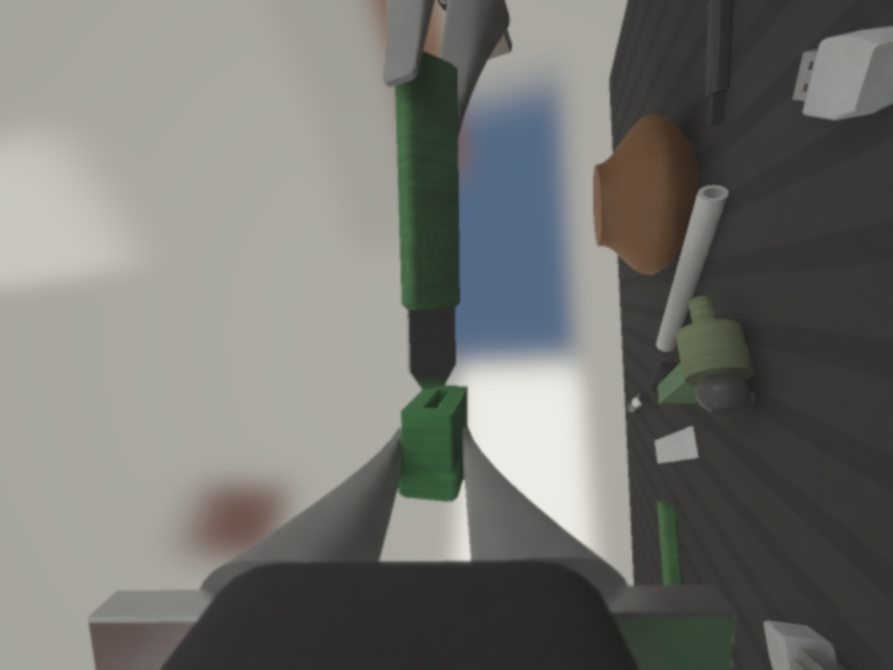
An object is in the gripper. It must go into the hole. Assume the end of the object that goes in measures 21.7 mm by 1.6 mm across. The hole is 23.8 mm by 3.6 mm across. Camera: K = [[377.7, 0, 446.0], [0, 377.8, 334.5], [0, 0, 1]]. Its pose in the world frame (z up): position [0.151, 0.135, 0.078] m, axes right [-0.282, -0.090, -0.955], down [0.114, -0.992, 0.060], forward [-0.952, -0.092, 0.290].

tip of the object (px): (433, 387)
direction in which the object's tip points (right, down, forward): [0.02, 0.99, 0.11]
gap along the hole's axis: 2.1 mm
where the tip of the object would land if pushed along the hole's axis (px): (433, 393)

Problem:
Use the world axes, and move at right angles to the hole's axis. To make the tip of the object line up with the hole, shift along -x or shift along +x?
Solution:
+x

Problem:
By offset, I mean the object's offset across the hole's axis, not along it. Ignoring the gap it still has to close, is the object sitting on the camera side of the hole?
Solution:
No

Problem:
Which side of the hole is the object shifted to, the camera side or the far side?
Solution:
The far side, 6.7 mm.

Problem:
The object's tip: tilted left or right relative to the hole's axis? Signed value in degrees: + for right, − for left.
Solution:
0.0

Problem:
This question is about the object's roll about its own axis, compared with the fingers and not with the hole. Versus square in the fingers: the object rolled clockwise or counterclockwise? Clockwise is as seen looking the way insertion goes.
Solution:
clockwise

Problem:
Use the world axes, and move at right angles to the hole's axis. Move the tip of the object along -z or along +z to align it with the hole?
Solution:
-z

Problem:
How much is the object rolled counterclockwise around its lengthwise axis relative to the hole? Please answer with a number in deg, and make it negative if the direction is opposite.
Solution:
-41.5

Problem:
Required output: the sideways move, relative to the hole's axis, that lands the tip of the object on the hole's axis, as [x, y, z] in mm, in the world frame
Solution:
[5.8, -0.3, -3.7]

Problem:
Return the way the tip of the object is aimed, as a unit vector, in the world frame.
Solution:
[0.00, -1.00, 0.08]
